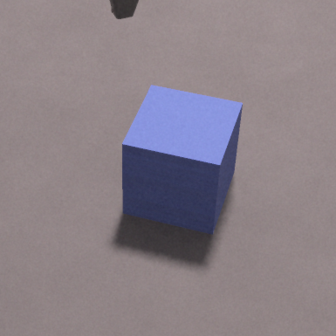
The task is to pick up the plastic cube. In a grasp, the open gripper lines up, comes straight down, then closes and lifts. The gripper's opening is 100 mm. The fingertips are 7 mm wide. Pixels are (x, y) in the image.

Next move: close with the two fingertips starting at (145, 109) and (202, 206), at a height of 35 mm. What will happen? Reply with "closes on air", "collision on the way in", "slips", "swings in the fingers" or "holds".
holds
